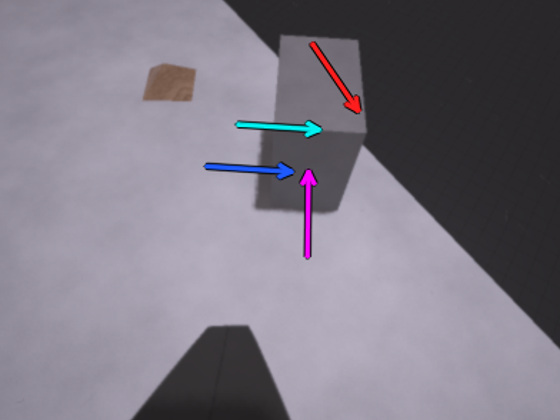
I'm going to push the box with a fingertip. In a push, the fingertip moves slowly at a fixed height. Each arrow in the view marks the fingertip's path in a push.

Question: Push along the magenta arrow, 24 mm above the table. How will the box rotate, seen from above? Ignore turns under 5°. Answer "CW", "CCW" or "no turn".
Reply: no turn

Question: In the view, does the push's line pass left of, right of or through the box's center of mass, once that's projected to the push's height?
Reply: Through it

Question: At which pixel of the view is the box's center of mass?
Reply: [311, 129]

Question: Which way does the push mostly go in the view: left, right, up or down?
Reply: up
